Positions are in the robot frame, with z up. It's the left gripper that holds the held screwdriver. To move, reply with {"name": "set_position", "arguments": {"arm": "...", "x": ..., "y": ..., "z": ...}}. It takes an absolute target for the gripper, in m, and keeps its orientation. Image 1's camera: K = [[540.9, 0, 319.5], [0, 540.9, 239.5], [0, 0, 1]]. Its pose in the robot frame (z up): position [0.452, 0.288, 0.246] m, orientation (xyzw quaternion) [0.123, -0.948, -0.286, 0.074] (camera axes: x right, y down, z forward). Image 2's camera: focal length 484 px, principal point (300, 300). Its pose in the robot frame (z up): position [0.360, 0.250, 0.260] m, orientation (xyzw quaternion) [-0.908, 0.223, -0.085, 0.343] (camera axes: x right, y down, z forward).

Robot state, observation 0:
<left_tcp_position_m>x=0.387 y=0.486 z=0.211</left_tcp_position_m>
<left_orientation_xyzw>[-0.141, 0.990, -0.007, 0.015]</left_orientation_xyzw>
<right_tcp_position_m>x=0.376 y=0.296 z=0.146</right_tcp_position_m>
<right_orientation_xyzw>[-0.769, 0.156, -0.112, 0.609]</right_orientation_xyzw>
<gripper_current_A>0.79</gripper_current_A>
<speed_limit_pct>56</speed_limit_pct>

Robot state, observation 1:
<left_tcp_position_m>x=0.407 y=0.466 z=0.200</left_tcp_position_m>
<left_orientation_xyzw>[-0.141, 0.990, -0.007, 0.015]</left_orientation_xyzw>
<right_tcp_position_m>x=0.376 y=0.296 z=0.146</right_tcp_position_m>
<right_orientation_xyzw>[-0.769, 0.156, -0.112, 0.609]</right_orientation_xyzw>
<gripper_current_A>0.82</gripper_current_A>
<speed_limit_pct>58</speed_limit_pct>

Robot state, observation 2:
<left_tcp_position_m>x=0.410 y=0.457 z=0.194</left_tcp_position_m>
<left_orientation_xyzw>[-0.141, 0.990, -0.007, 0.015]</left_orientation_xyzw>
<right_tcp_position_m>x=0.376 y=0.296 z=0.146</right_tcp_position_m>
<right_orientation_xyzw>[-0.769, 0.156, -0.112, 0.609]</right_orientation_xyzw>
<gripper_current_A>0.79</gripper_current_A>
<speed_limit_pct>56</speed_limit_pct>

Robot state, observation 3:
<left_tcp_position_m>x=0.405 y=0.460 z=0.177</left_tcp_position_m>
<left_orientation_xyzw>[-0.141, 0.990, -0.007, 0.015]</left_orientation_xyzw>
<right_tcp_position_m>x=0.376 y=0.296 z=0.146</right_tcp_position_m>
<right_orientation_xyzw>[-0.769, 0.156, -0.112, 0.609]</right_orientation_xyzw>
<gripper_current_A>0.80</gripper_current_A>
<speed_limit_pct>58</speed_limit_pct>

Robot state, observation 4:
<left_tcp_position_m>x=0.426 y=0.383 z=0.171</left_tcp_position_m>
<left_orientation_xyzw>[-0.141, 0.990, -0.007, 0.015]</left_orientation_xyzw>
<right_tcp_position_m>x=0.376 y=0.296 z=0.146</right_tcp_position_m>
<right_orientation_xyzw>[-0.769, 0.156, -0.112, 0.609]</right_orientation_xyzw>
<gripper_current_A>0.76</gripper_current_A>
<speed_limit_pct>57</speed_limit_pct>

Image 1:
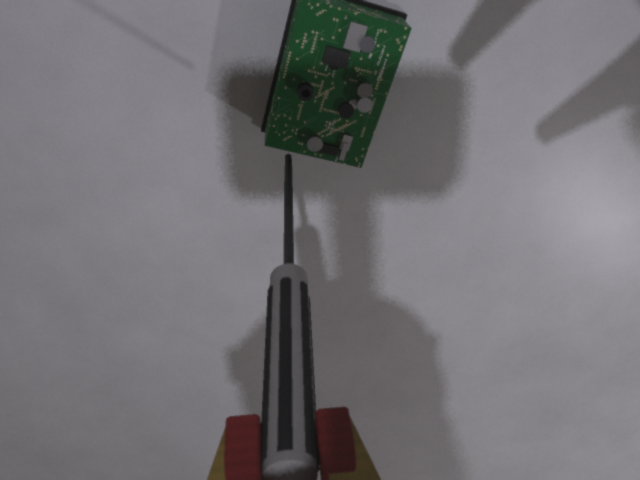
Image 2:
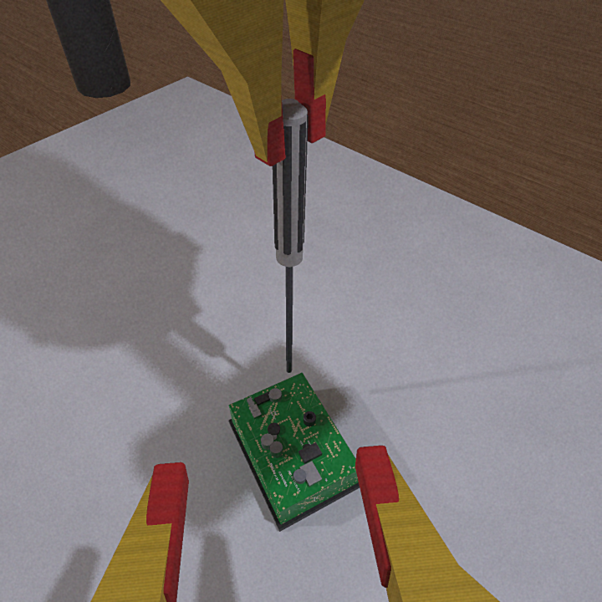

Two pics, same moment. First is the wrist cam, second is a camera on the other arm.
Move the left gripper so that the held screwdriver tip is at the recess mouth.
{"name": "set_position", "arguments": {"arm": "left", "x": 0.425, "y": 0.357, "z": 0.164}}
